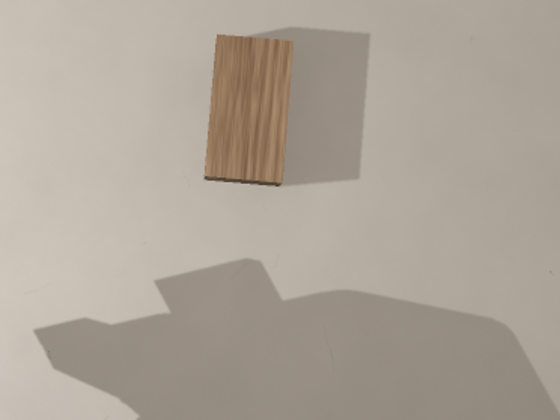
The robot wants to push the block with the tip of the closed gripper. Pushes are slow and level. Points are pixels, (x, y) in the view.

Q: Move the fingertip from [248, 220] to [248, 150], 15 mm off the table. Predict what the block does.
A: It slides along with almost no turn.
